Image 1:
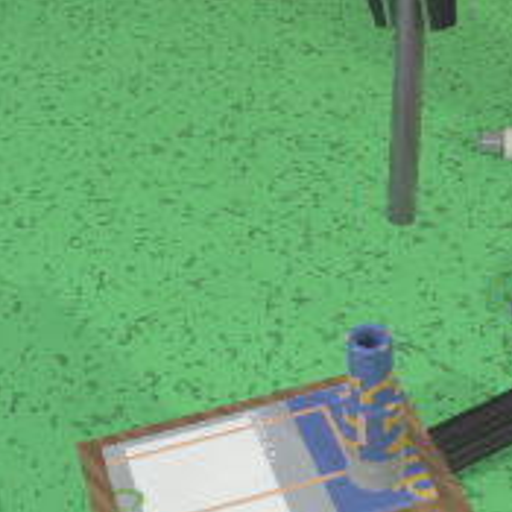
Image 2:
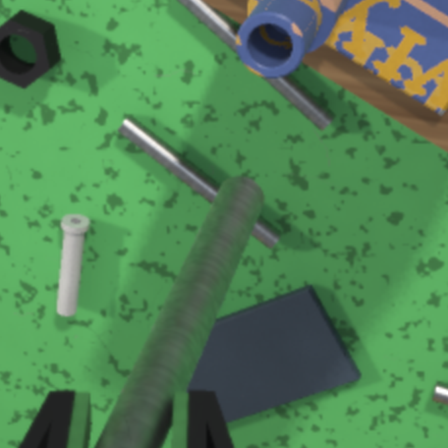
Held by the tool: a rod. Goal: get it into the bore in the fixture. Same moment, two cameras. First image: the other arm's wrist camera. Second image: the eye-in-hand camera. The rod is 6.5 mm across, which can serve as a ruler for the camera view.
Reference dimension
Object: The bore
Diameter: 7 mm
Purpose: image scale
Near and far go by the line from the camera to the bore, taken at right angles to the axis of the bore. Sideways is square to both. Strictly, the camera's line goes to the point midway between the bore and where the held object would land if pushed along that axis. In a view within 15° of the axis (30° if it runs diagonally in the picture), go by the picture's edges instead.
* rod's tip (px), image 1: (401,218)
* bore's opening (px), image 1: (369,336)
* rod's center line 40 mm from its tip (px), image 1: (409,51)
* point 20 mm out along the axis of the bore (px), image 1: (365,265)
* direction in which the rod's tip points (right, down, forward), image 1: [-0.07, 0.84, 0.54]
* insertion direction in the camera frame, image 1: [-0.02, 0.80, 0.59]
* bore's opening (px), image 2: (269,46)
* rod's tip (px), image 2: (241,196)
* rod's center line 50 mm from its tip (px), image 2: (134,435)
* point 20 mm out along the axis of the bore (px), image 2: (240,92)
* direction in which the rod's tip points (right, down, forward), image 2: [0.24, -0.45, 0.86]
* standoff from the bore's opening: 24.3 mm
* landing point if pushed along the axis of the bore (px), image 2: (276,130)
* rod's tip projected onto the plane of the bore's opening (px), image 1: (403,305)
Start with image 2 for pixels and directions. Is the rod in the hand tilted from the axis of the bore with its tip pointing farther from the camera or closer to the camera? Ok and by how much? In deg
closer, 5°
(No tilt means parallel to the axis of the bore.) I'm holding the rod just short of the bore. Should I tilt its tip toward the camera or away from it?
Away from the camera.
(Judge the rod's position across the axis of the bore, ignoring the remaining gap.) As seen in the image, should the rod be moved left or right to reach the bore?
Left
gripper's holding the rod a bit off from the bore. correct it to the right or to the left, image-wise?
to the left
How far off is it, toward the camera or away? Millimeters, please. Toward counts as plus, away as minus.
-11.6 mm
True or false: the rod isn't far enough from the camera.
False
